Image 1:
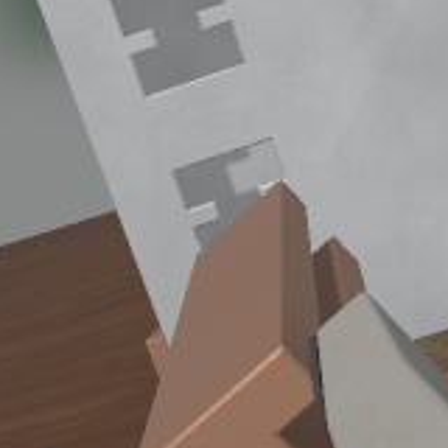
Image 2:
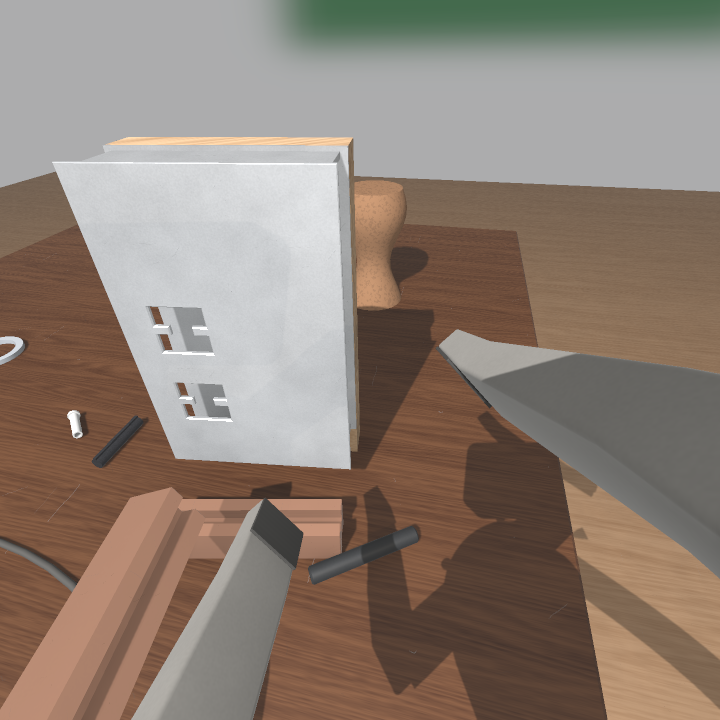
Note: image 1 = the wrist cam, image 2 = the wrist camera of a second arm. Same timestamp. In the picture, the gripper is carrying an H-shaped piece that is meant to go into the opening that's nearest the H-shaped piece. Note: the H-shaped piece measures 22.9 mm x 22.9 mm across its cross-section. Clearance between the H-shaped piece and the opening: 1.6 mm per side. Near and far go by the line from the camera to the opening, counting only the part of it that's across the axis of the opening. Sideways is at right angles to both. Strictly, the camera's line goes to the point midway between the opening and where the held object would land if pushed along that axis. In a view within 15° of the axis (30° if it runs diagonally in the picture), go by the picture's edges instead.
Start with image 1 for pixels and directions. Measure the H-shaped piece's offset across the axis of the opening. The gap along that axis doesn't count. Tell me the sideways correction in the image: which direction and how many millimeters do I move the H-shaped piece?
Left, 10.0 mm
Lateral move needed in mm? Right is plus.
-10.0 mm
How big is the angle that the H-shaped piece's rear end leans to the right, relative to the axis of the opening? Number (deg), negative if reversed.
0
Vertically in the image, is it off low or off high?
High
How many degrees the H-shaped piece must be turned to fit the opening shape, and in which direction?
24° clockwise
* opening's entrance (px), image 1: (239,203)
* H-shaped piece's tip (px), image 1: (277,257)
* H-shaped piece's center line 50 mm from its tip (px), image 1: (277,336)
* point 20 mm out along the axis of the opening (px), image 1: (236,220)
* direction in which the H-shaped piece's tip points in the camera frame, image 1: [0.00, -0.22, 0.98]
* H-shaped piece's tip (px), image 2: (169,507)
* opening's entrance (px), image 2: (203,402)
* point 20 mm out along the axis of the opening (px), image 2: (188,428)
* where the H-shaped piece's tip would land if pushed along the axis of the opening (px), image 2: (221,405)
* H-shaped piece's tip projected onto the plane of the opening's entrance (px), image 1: (278,196)
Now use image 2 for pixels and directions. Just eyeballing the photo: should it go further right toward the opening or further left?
It should go further left.
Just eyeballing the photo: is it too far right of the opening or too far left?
It's too far right.
